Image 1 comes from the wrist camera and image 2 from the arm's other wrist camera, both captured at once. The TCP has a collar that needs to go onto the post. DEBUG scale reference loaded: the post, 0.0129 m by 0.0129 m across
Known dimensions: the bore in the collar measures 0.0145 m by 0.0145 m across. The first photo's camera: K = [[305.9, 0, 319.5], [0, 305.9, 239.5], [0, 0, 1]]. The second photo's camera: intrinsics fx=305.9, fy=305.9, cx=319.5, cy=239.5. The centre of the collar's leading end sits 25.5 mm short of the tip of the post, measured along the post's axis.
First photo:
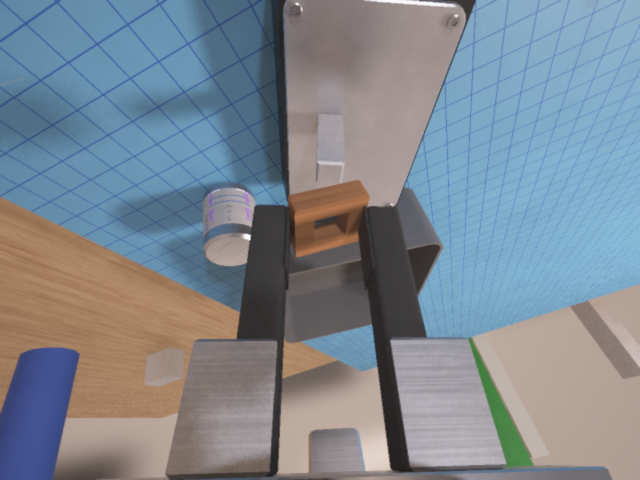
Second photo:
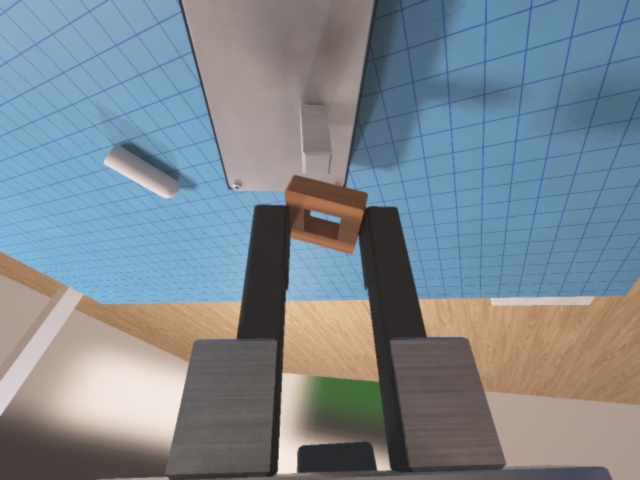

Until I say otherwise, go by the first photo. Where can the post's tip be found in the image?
(329, 173)

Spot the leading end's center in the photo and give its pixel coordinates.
(323, 212)

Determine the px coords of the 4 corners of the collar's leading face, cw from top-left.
(287, 194), (360, 178), (351, 226), (290, 241)

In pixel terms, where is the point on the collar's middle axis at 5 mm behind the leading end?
(327, 221)

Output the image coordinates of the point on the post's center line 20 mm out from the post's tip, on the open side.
(329, 205)

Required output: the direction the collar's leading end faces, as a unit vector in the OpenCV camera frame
[-0.34, -0.77, 0.55]

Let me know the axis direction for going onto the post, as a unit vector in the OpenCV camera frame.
[0.02, -0.81, 0.58]

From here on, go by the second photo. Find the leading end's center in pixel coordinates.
(327, 208)

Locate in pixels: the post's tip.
(317, 165)

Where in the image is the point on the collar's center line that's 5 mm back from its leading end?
(324, 217)

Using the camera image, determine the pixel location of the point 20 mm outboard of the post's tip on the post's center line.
(320, 196)

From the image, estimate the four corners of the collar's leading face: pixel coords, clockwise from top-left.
(292, 173), (369, 192), (357, 239), (294, 222)

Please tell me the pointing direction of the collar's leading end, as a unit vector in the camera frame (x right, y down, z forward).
[0.29, -0.78, 0.56]

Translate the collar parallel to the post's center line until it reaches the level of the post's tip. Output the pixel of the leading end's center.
(323, 167)

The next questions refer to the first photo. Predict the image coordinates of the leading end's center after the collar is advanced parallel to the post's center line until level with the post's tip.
(323, 171)

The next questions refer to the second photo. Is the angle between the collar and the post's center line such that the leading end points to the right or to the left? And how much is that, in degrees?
Right, 20.7°

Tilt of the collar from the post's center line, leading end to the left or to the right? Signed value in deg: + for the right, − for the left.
20.7

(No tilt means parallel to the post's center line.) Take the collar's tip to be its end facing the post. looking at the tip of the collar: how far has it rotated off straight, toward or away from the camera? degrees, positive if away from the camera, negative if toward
+2.1°

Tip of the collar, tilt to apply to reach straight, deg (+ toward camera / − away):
2.1°

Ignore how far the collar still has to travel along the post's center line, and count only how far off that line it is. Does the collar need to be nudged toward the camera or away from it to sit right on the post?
Toward it

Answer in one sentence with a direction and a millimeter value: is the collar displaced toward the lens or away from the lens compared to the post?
It is displaced 1.8 mm away from the lens.

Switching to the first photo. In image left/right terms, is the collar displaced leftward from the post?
Yes

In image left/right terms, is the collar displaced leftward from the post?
Yes
